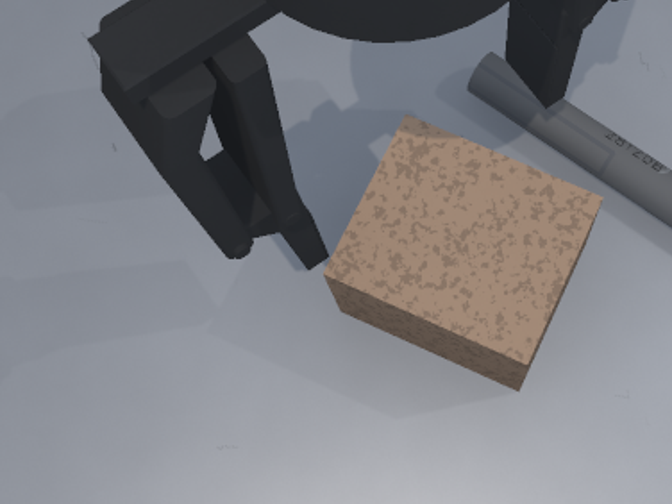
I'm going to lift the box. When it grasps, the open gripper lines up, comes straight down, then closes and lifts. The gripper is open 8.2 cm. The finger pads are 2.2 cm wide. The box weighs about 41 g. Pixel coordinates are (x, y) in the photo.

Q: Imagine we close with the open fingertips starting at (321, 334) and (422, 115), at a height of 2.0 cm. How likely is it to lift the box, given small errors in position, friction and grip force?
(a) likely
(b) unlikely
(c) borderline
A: a
